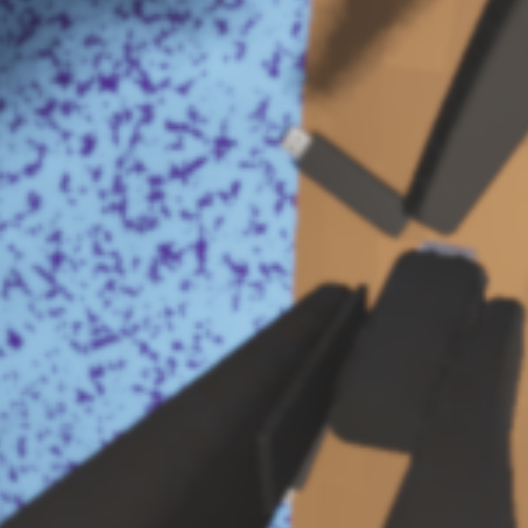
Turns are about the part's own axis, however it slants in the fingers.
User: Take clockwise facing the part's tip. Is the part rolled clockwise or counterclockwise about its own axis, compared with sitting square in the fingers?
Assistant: Counterclockwise
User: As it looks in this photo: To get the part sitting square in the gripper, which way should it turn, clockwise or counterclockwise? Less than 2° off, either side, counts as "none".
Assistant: Counterclockwise
